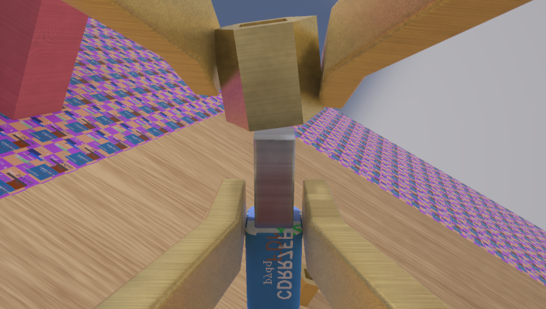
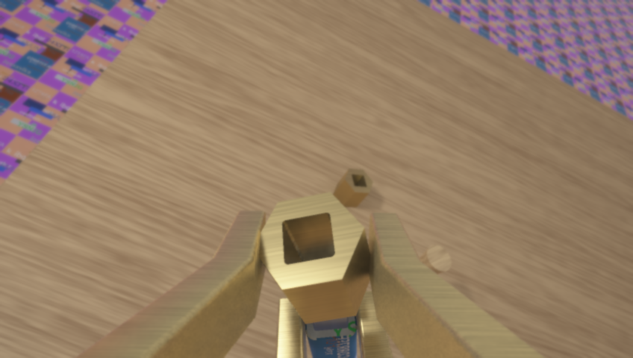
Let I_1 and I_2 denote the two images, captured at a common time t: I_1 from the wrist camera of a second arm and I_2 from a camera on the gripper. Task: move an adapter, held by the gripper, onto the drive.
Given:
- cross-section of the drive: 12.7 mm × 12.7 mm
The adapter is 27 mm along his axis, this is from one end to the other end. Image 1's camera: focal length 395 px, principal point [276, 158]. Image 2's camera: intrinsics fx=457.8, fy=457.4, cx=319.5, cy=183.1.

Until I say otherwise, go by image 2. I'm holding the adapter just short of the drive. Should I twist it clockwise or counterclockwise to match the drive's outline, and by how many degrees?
Clockwise, 2 degrees.
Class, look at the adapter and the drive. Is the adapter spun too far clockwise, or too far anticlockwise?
anticlockwise
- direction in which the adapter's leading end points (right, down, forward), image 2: [0.19, 0.57, 0.80]
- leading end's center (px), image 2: [326, 278]
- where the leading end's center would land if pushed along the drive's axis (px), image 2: [327, 287]
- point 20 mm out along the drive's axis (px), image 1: [274, 68]
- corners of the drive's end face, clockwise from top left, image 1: [255, 126], [293, 126], [295, 140], [253, 139]
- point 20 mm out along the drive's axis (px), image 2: [322, 249]
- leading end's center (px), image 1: [275, 115]
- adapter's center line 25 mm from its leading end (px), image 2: [308, 240]
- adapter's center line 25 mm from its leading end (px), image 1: [263, 28]
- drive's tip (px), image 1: [274, 133]
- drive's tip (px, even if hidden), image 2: [325, 278]
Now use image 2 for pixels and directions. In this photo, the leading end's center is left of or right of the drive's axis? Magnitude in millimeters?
right, 0.1 mm
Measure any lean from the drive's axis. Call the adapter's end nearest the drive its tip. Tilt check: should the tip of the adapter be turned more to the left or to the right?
left
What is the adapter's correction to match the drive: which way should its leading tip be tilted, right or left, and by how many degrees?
Left, 8 degrees
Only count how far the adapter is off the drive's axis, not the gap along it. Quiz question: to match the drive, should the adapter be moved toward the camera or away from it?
Away from it
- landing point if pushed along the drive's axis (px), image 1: [275, 136]
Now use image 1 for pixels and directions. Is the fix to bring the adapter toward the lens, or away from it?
Away from the lens, 3.1 mm.
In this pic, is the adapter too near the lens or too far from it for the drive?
Too near
